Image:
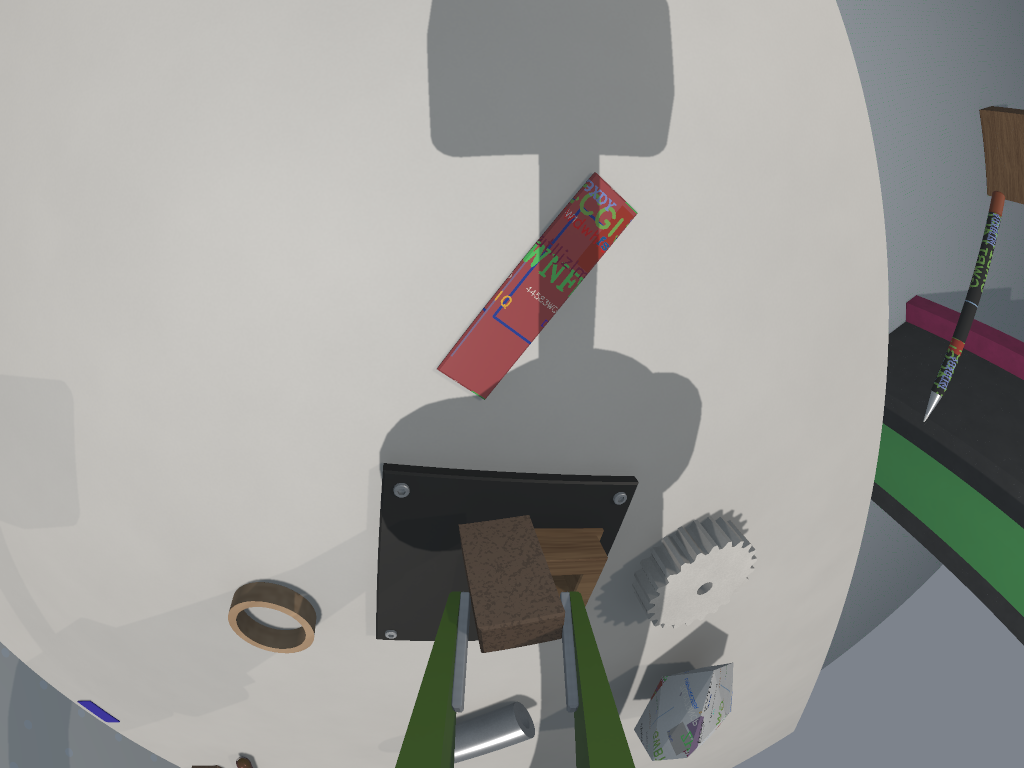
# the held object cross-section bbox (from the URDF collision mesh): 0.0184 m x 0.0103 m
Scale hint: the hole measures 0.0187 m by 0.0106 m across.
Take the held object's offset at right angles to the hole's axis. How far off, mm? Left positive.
10.1 mm

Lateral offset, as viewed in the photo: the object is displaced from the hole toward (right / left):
Left

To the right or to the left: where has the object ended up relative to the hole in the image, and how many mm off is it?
To the left, 10.1 mm

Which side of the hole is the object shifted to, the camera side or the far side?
The camera side, 31.8 mm.

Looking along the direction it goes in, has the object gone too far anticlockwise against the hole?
Yes

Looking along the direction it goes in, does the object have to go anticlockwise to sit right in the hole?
No
